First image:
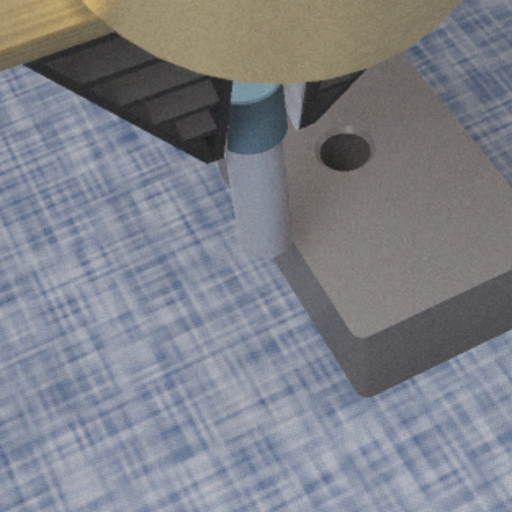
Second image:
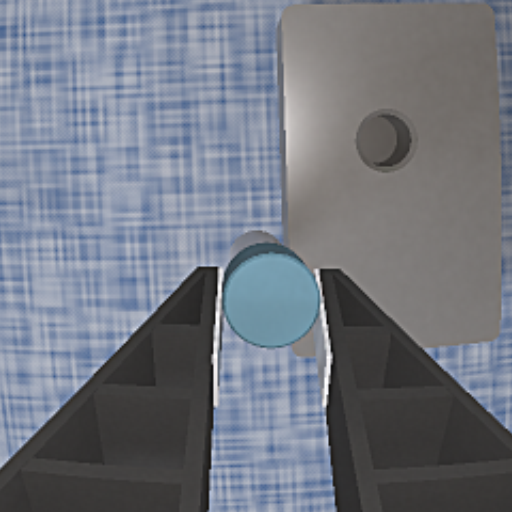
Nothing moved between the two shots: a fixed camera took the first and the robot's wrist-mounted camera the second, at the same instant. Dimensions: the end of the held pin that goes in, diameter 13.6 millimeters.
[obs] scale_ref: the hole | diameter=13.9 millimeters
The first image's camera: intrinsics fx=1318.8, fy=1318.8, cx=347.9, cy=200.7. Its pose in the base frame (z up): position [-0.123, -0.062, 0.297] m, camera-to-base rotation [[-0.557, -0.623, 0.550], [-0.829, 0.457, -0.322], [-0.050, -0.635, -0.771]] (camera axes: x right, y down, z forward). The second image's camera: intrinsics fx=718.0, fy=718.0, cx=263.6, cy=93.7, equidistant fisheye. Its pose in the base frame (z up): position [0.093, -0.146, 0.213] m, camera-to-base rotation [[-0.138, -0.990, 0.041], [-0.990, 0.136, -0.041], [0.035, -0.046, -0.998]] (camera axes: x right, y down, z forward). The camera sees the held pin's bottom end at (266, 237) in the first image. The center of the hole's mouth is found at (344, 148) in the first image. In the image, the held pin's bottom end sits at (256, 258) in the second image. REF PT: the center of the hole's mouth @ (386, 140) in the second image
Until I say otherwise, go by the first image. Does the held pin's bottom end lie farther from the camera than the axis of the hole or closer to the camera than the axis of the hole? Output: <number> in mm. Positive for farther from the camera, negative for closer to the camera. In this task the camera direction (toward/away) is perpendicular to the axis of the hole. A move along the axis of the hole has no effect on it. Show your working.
Leading end at (266, 237), hole at (344, 148)
Gap along the axis ≈ 13.1 mm
Pushed straight in, it lands at (271, 268)
Its miss has a component of 111.2 px closer to the camera
Scale that way ≈ 2.92 px/mm
Offset = 111.2 / 2.92 = 38.1 mm
Final answer: -38.1
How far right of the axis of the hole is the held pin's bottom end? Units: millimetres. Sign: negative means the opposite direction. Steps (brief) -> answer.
Leading end at (266, 237), hole at (344, 148)
Gap along the axis ≈ 13.1 mm
Pushed straight in, it lands at (271, 268)
Its miss has a component of 86.5 px left
Scale that way ≈ 3.79 px/mm
Offset = 86.5 / 3.79 = 22.8 mm
Final answer: -22.8
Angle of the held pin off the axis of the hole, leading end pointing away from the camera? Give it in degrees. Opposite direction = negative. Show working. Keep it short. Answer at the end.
Leading end at (266, 237)
50 mm back along its center line: (245, 88)
If it were straight, that would be at (244, 96)
The difference has a component of 7.7 px farther from the camera
At about 3.27 px/mm, that's 7.7 / 3.27 = 2.4 mm
Its tail end leans asin(2.4 / 50) = 3° that way, so its leading end points closer to the camera
Final answer: -3
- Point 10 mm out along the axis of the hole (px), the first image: (343, 123)
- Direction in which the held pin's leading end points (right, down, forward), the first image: [0.05, 0.67, 0.74]
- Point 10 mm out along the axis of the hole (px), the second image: (395, 141)
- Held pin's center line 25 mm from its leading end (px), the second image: (262, 274)
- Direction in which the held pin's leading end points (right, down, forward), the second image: [-0.06, 0.09, 0.99]
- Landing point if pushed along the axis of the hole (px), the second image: (255, 248)
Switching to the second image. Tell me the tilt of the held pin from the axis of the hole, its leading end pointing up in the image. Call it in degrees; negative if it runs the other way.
-2
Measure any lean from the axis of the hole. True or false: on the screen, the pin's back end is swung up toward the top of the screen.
True
